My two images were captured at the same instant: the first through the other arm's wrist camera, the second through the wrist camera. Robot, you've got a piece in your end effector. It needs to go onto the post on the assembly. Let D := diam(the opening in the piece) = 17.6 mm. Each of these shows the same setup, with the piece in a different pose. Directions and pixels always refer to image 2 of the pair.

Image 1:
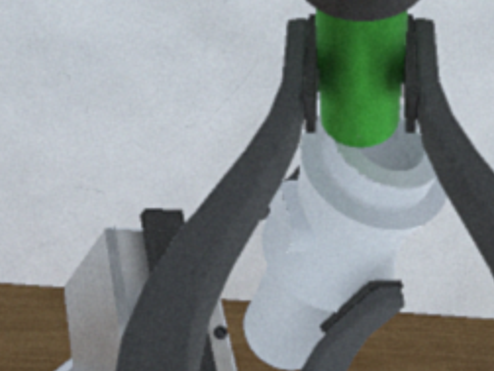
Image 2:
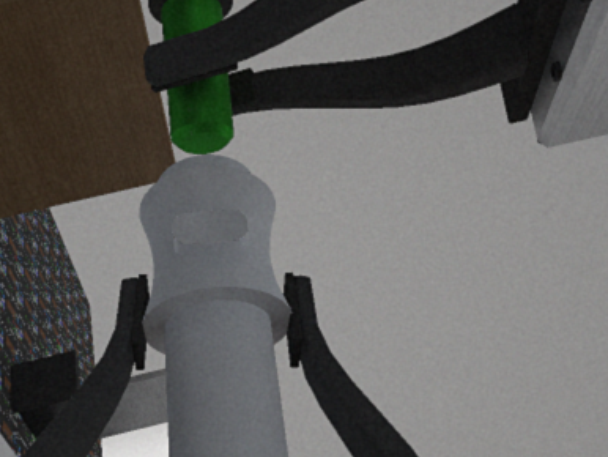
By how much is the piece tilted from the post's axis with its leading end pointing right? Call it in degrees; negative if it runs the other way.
0
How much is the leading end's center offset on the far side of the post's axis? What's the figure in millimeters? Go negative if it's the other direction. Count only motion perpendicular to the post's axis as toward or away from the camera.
7.0
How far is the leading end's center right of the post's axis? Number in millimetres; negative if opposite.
-0.3
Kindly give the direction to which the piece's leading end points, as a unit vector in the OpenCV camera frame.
[-0.08, -0.86, 0.51]

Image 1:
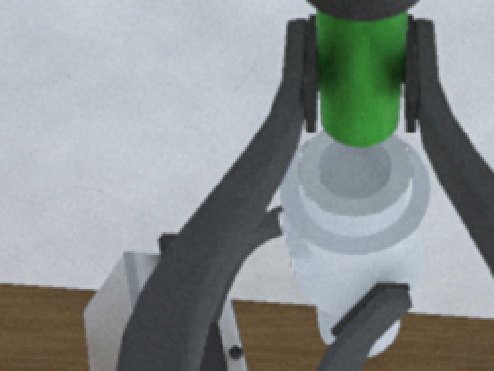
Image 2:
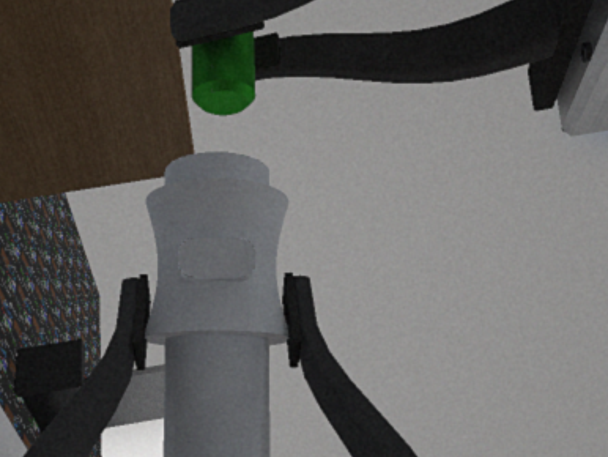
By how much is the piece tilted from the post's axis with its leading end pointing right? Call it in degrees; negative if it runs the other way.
1
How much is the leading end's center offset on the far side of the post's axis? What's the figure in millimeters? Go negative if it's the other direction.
-0.4
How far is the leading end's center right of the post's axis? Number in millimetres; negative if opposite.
-2.0
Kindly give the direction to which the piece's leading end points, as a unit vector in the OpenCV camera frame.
[0.00, -0.98, 0.17]

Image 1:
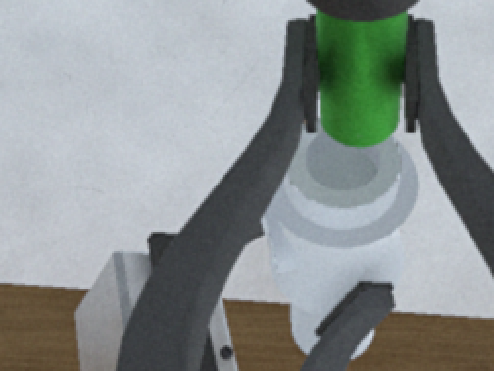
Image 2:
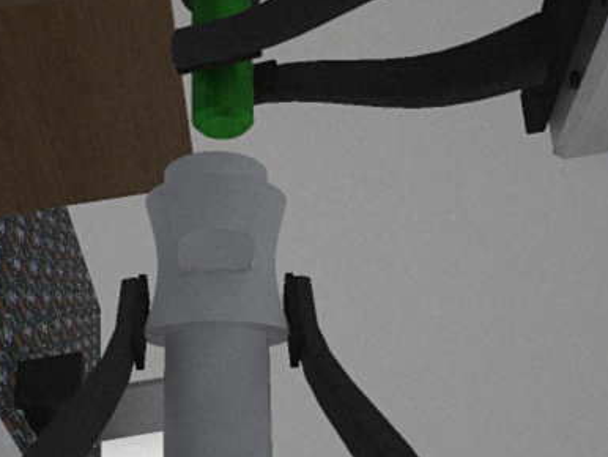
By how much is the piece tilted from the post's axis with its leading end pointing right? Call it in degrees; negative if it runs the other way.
0
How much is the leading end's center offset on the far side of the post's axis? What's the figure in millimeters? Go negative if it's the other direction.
-3.3
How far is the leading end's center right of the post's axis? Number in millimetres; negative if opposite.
-2.1
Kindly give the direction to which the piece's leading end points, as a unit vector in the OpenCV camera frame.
[-0.01, -0.97, 0.26]

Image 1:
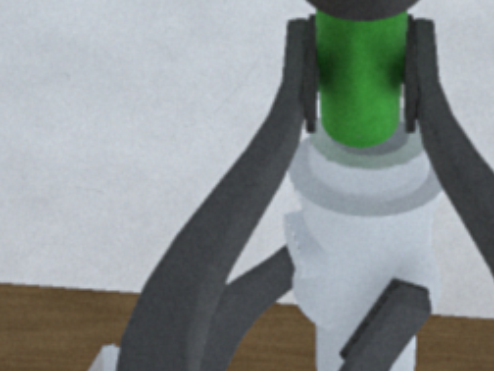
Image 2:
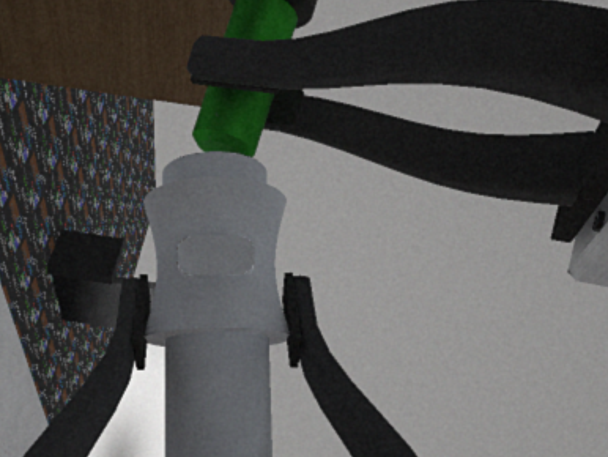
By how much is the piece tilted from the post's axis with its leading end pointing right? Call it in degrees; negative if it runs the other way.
-17
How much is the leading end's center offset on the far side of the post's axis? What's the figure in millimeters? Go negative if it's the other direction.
2.4
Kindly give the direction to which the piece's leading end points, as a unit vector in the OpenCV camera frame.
[-0.02, -0.98, 0.20]
